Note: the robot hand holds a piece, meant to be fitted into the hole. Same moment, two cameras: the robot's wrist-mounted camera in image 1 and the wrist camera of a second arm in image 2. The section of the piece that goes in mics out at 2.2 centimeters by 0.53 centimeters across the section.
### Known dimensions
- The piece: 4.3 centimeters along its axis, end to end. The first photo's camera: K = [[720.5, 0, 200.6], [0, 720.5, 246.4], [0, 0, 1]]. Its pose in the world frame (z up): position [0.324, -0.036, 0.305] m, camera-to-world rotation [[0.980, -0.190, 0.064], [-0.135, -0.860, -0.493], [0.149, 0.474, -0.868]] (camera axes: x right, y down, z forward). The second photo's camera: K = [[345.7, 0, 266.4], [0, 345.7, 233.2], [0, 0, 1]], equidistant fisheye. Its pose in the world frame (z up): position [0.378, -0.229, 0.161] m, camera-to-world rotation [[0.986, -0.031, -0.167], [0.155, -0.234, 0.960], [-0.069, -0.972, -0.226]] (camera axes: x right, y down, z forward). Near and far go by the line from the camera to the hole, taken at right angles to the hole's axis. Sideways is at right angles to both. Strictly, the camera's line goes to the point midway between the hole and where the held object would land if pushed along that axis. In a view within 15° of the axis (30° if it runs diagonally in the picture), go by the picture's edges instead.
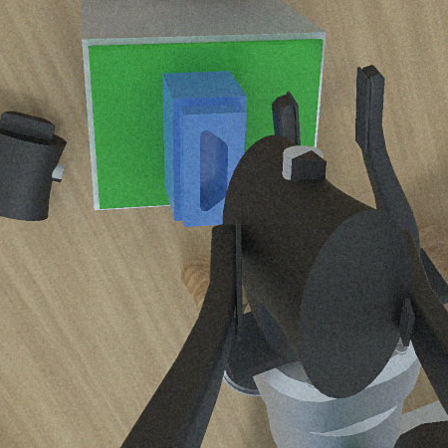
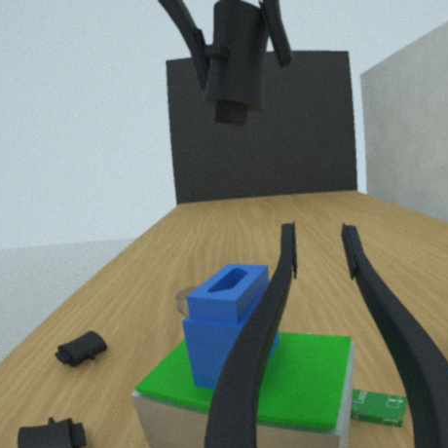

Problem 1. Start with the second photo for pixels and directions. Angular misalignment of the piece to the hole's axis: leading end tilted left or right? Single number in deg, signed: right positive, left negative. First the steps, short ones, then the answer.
Leading end at (233, 125)
30 mm back along its center line: (240, 47)
If it were straight, that would be at (228, 48)
The difference has a component of 12.3 px right
At about 2.69 px/mm, that's 12.3 / 2.69 = 4.6 mm
Its tail end leans asin(4.6 / 30) = 9° that way, so its leading end points left
=> -9

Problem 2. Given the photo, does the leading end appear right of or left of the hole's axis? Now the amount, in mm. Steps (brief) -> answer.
Leading end at (233, 125), hole at (230, 279)
Gap along the axis ≈ 54.1 mm
Pushed straight in, it lands at (244, 265)
Its miss has a component of 15.0 px right
Scale that way ≈ 2.68 px/mm
Offset = 15.0 / 2.68 = 5.6 mm
=> Right, 5.6 mm

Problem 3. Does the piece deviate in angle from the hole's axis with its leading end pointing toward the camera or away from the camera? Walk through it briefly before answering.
If it were straight, the piece would be seen about 95° from end-on
It's seen about 93° from end-on
Its tail end leans 95 - 93 = 2° toward the camera, so its leading end points away from the camera
=> Away

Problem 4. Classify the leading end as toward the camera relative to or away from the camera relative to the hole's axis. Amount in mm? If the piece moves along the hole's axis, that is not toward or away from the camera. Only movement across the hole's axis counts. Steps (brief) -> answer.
The second photo: leading end at (233, 125), hole at (230, 279)
The first photo: leading end at (255, 204), hole at (213, 171)
Let g be the gap along the axis, d the offset away from the second photo's camera, and s the offset to the right in the second photo
s ≈ 5.6 mm
In the second photo it looks 55.6 mm out along the axis: 0.94 g + 0.34 d - 0.01 s = 55.6
In the first photo it looks 9.6 mm out along the axis: 0.42 g - 0.91 d - 0.02 s = 9.6
Solving: g = 54.0 mm, d = 14.3 mm
=> Away, 14.3 mm

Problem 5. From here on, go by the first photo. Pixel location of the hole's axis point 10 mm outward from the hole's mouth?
(219, 185)

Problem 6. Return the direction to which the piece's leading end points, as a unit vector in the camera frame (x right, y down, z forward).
[-0.30, -0.44, 0.85]

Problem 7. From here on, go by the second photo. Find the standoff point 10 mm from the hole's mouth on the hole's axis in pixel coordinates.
(228, 252)

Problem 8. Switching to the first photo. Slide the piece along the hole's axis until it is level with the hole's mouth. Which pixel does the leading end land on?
(212, 120)
